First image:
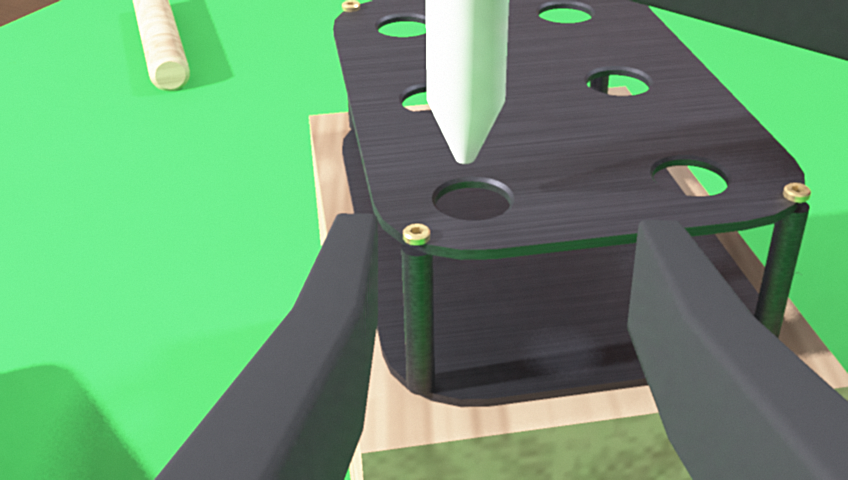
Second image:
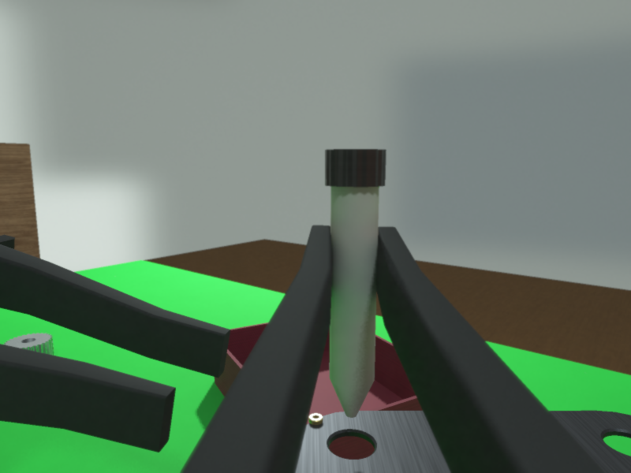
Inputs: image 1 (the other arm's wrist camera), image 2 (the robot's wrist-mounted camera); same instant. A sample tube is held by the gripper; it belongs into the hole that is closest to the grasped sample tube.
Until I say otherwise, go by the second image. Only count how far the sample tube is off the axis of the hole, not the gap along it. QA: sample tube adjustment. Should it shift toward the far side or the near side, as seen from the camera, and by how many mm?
Near side, 1.3 mm
